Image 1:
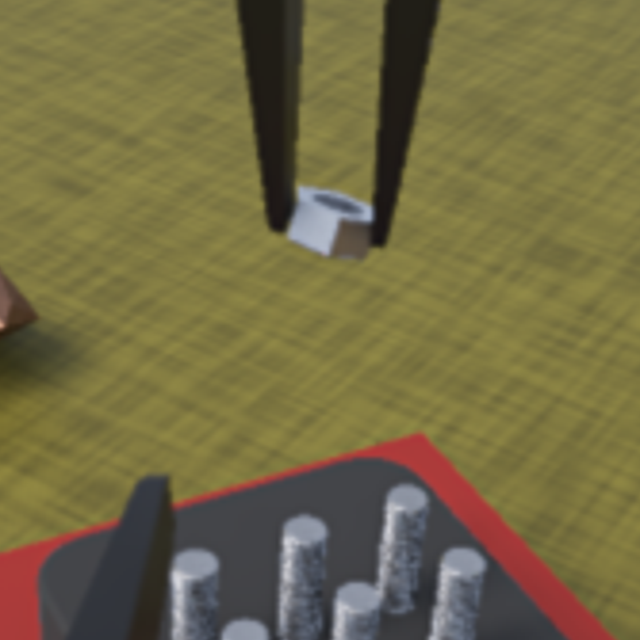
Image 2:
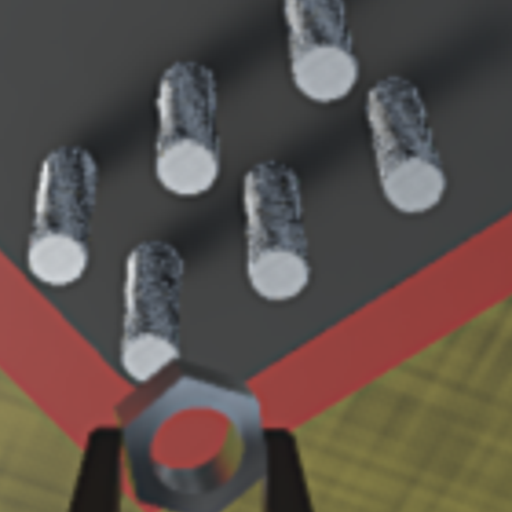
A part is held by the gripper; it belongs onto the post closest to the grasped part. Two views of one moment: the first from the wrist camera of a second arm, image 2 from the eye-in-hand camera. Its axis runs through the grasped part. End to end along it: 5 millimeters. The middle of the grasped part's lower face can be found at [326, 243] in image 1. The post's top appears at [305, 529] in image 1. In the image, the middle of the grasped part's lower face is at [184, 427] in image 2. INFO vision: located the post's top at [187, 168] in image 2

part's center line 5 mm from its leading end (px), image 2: [196, 450]
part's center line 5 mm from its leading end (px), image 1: [338, 205]
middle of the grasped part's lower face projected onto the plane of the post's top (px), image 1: [307, 524]
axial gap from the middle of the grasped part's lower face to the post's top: 44.7 mm
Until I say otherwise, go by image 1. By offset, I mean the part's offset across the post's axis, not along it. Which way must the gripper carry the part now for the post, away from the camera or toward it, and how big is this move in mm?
Toward the camera, 1.1 mm.
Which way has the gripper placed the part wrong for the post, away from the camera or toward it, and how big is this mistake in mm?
Away from the camera, 1.1 mm.
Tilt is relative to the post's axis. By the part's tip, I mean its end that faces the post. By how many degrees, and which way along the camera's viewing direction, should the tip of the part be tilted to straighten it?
14° away from the camera
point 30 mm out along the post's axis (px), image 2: [184, 332]
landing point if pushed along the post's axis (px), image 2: [187, 158]
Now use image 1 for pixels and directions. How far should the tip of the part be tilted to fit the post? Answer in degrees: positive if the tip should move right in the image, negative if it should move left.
+12°
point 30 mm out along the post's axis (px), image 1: [317, 349]
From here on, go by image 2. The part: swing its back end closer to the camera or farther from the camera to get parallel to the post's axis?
farther
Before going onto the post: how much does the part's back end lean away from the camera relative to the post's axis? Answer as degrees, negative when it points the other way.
-16
